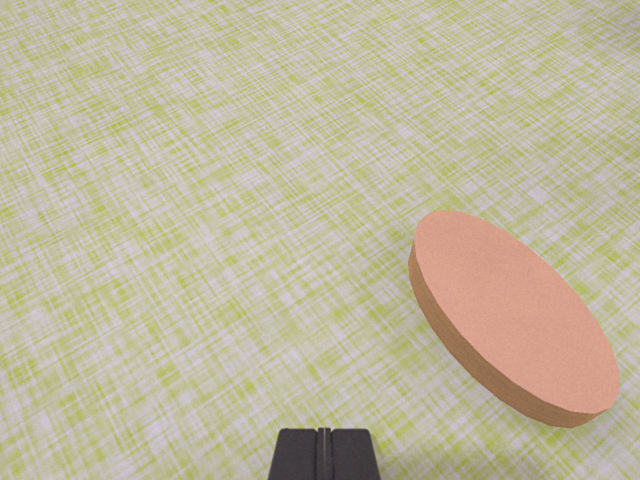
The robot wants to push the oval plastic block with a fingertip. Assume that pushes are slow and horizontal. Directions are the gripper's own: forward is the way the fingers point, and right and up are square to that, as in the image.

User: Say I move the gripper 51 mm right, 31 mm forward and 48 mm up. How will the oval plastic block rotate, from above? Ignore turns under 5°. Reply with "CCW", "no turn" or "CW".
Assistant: CW

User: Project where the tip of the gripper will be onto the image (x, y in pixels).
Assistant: [485, 263]

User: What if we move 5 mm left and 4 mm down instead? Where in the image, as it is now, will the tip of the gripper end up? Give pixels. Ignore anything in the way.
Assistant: [305, 467]
